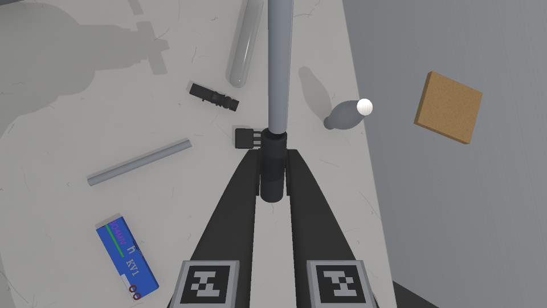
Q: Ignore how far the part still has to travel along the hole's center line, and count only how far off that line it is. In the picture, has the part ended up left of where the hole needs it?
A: No
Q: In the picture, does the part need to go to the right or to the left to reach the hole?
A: It needs to go to the left.
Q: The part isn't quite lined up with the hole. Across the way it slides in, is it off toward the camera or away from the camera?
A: toward
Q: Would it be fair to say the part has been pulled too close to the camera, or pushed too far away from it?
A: pulled
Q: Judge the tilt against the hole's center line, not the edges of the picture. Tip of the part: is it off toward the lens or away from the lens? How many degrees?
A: Away from the lens, 9°
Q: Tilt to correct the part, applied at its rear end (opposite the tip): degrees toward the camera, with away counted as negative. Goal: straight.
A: -9°
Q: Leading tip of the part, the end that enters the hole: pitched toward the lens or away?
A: Away
